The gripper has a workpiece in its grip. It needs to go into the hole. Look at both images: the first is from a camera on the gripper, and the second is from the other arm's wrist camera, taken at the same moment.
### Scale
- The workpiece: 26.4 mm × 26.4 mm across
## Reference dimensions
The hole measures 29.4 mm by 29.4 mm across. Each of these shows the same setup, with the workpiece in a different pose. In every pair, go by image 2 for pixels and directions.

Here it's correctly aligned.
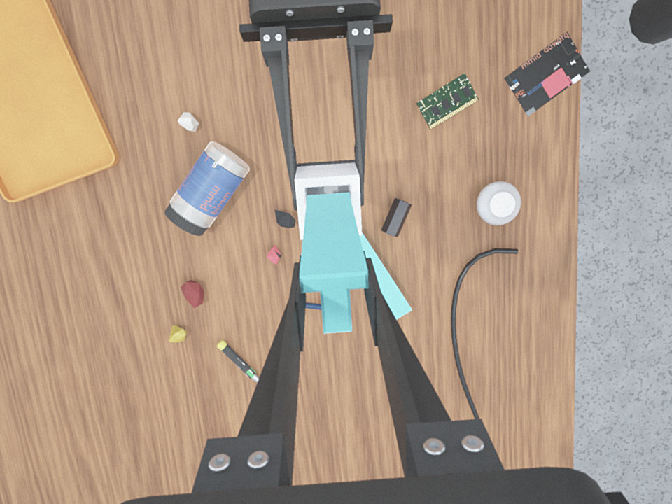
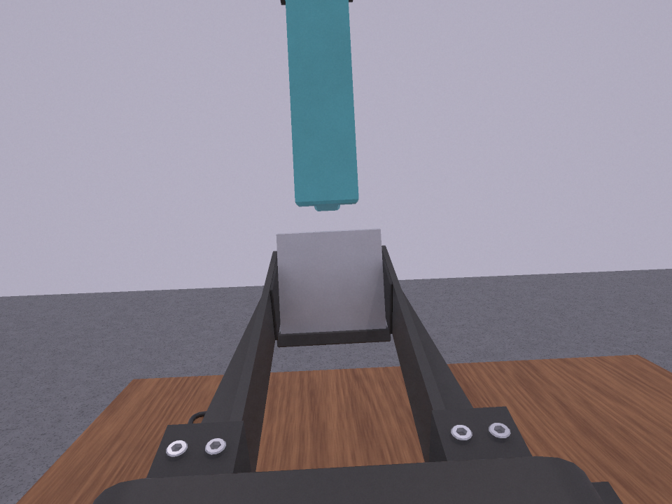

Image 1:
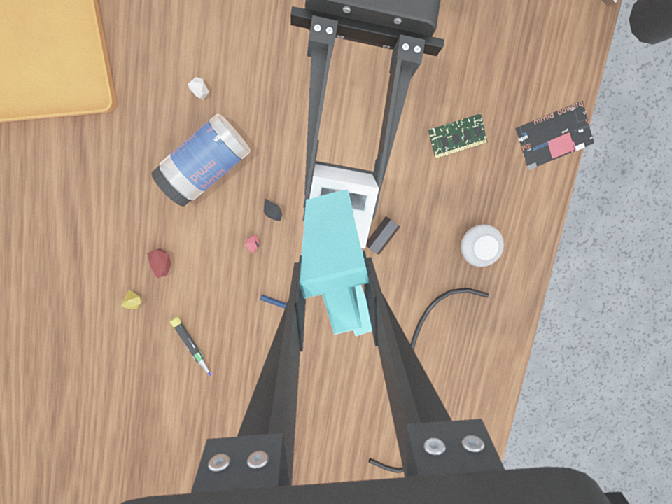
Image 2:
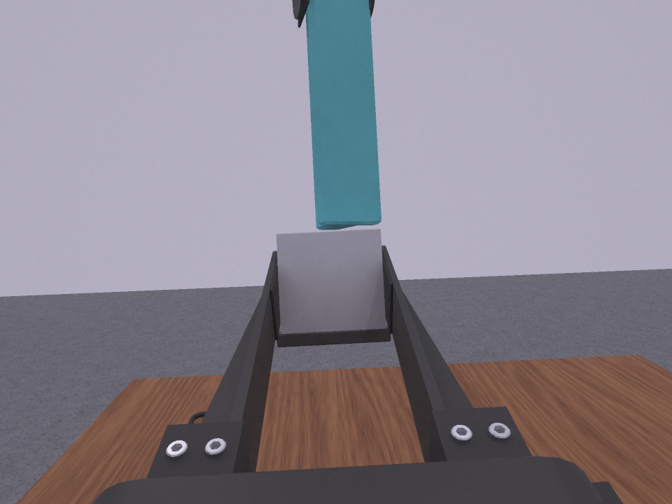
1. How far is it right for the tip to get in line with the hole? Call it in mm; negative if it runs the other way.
-5
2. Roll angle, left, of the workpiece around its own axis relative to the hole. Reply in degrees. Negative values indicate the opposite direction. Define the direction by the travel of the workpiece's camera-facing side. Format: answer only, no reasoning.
-25
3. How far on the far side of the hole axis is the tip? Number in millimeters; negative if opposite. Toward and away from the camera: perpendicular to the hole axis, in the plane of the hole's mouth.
0
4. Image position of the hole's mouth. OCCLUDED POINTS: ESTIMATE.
(328, 234)

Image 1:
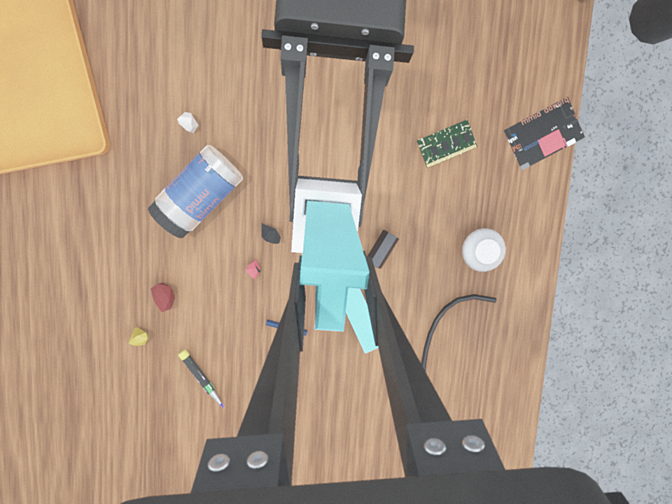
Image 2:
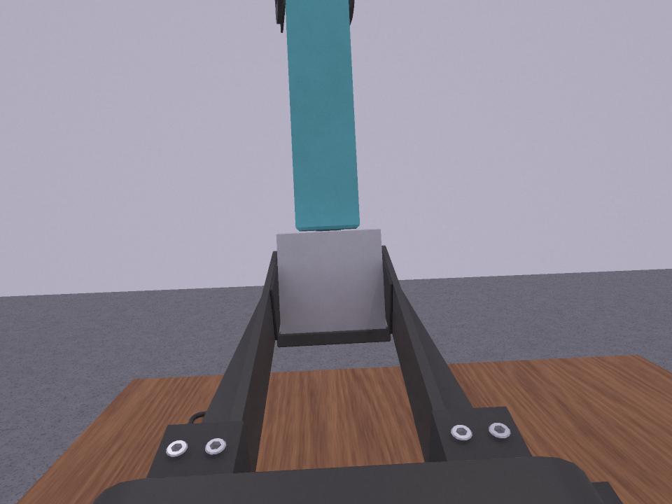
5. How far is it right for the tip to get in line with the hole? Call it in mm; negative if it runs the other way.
0
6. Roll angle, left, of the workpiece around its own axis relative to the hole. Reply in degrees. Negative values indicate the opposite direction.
0
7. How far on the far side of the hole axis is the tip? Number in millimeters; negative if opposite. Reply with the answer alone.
-1
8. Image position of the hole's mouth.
(328, 234)

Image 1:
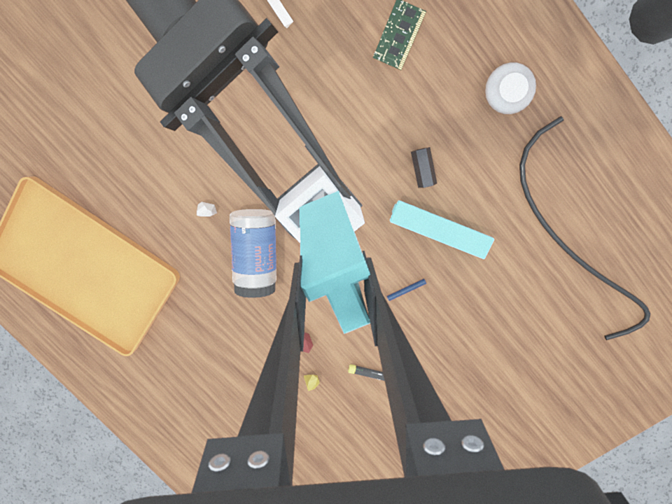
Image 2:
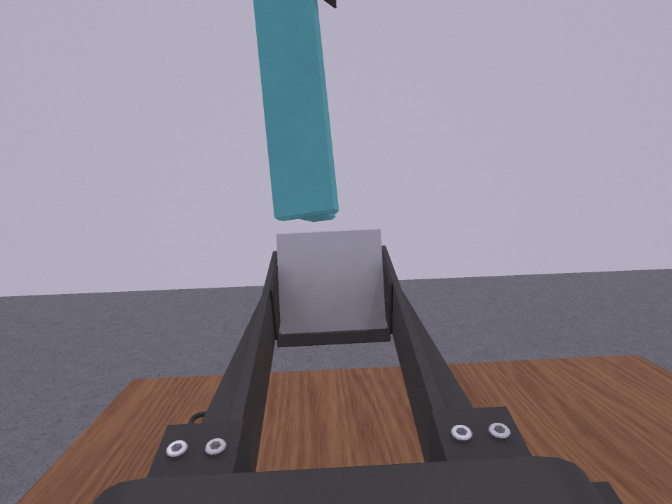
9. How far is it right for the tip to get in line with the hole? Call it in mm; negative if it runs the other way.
6
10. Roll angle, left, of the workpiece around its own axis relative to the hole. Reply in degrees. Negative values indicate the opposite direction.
18
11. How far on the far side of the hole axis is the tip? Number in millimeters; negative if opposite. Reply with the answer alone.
0
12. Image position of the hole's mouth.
(328, 234)

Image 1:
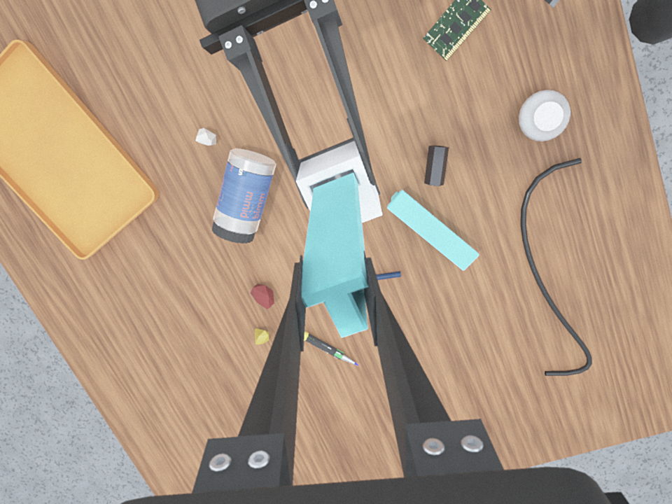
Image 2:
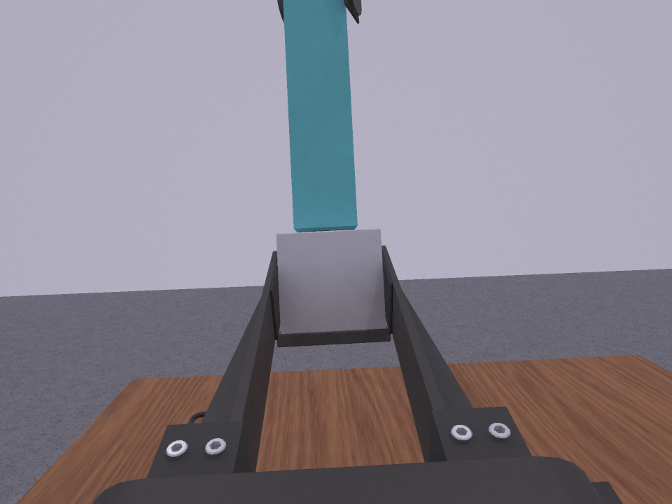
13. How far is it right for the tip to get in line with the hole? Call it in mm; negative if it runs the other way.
1
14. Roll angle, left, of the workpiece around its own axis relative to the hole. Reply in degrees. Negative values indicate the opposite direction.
0
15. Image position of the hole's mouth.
(328, 234)

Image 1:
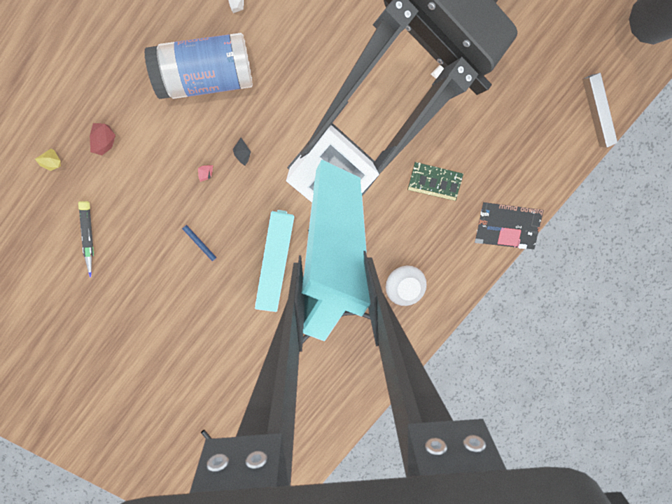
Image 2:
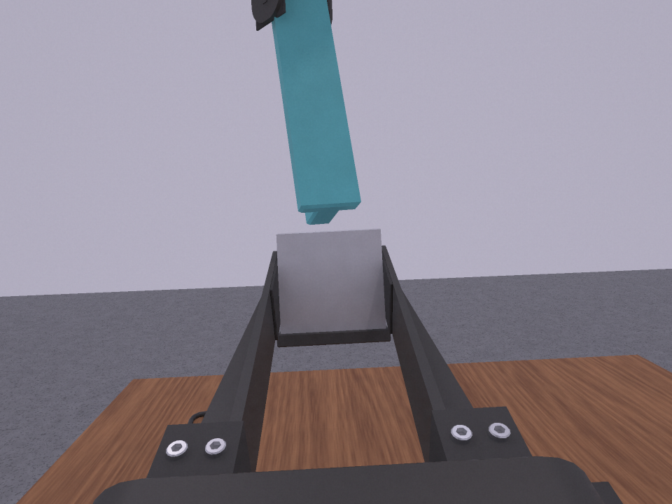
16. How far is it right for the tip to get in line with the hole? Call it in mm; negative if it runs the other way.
1
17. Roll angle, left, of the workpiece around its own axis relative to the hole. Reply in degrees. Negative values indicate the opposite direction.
-15
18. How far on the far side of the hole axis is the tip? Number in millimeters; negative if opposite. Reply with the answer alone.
3
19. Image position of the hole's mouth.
(328, 234)
